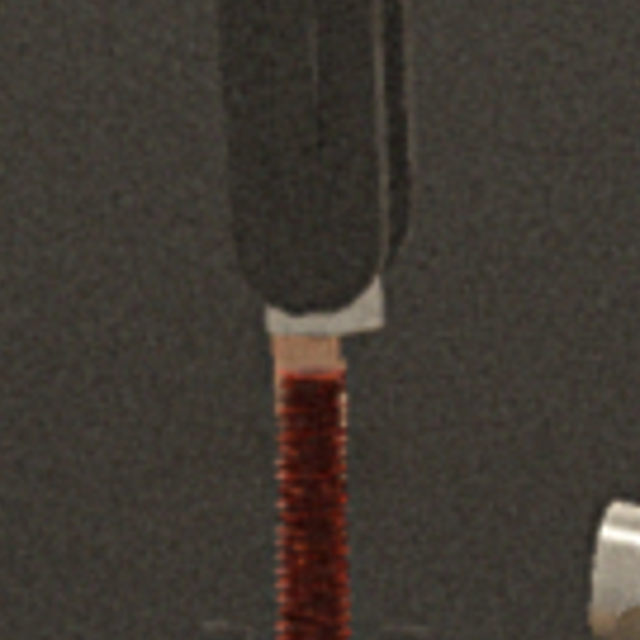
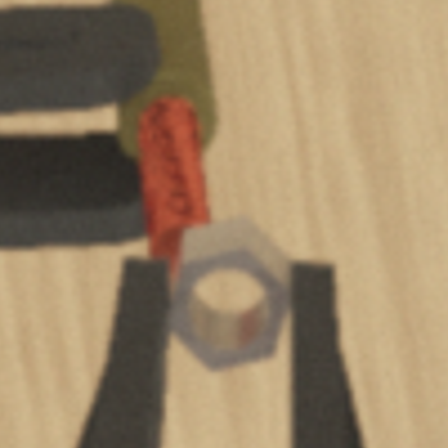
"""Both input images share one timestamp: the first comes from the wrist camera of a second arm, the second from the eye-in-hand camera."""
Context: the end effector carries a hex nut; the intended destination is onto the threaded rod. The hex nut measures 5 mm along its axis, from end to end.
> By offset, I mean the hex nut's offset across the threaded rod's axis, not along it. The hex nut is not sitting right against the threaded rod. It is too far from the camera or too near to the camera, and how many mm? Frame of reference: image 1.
Too far from the camera, by 4 mm.

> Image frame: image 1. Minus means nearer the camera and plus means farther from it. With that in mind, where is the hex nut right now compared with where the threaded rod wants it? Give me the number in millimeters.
+4 mm

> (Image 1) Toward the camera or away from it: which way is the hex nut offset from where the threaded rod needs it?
Away

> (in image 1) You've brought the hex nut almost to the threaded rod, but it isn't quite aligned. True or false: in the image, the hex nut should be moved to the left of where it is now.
True

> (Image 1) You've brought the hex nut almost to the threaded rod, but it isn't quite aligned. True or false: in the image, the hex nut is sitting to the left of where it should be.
False

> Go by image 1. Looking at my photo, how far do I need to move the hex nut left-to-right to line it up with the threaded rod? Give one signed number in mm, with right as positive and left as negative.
-1 mm

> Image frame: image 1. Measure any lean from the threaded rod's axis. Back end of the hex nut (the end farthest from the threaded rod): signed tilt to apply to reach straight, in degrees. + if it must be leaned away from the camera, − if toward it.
6.5°
